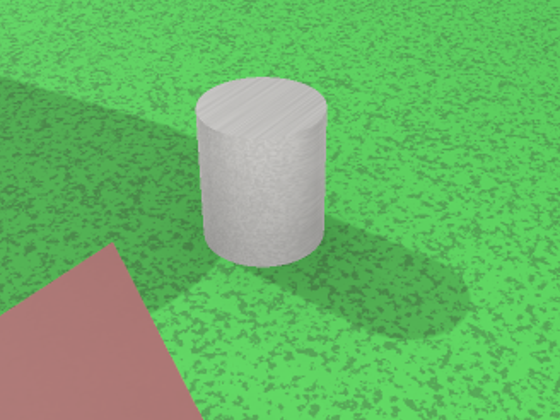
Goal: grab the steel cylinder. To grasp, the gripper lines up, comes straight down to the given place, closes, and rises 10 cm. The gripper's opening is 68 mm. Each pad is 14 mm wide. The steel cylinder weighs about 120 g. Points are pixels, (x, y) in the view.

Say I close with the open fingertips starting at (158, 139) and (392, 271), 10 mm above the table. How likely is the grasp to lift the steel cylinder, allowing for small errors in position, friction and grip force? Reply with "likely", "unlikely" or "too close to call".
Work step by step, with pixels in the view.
Way in: clear.
The fingers overlap it by 19 mm from their tips.
Width at the pads: 25 mm
Once gripped, the pads press on it head-on.
Weight: about 120 g
Center of mass: (262, 170), 3 mm horizontally from the middle of where it's gripped
The pads can hold that.
Answer: likely
